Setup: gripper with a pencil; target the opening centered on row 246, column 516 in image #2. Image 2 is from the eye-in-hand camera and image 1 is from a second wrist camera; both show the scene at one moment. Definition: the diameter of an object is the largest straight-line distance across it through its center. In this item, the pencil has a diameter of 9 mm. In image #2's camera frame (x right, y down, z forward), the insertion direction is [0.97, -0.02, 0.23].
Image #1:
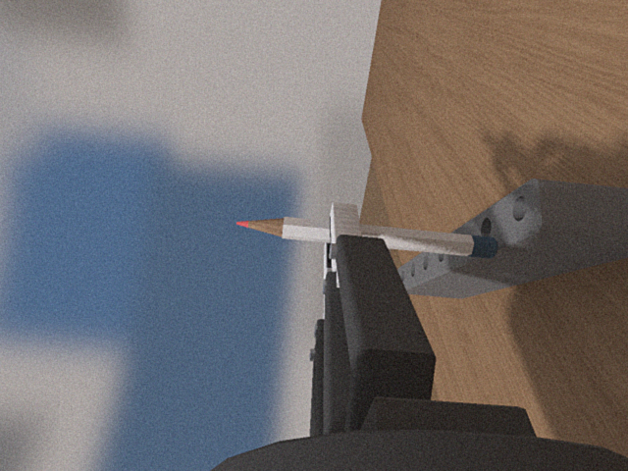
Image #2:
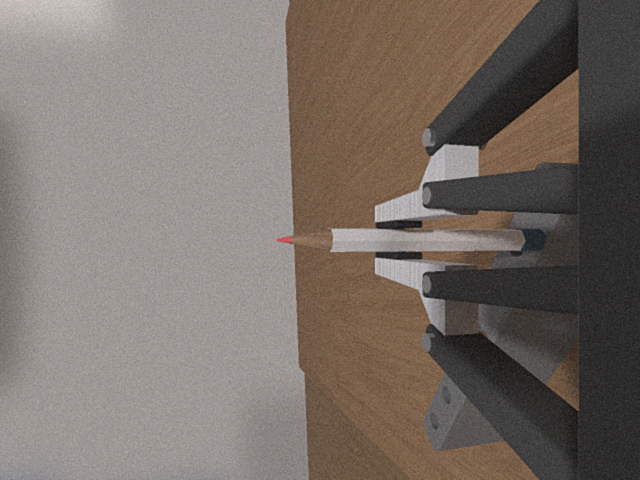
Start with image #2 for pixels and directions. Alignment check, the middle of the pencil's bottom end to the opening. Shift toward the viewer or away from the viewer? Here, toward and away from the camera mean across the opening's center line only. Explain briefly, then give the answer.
Image #2: leading end at (539, 239), opening at (516, 246)
Image #1: leading end at (493, 248), opening at (485, 228)
Let g be the gap along the axis, d the offset away from image #2's camera, and s the offset downward in image #2
s ≈ -2.4 mm
In image #2 it looks -8.4 mm out along the axis: 0.77 g + 0.64 d + 0.01 s = -8.4
In image #1 it looks 7.9 mm across the axis (down is positive): -0.58 d + 0.81 s = 7.9
Solving: g = 3.2 mm, d = -17.0 mm
So: away
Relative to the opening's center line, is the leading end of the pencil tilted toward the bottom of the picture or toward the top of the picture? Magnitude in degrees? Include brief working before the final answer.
Leading end at (539, 239)
50 mm back along its center line: (426, 239)
If it were straight, that would be at (425, 242)
The difference has a component of 2.3 px toward the top of the picture
At about 2.71 px/mm, that's 2.3 / 2.71 = 0.8 mm
Its rear end leans asin(0.8 / 50) = 1° that way, so its leading end points toward the bottom of the picture
So: down, 1°
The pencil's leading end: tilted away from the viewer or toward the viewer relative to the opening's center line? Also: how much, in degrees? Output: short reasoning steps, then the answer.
Leading end at (539, 239)
50 mm back along its center line: (426, 239)
If it were straight, that would be at (425, 242)
The difference has a component of 1.2 px toward the viewer
At about 1.33 px/mm, that's 1.2 / 1.33 = 0.9 mm
Its rear end leans asin(0.9 / 50) = 1° that way, so its leading end points away from the viewer
So: away, 1°
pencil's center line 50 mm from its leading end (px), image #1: (374, 236)
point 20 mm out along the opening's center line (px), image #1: (442, 223)
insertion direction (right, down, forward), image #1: [0.99, 0.09, 0.04]
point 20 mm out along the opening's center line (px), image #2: (476, 247)
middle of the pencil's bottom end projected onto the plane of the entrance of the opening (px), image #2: (545, 239)
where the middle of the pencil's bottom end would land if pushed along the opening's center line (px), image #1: (500, 248)
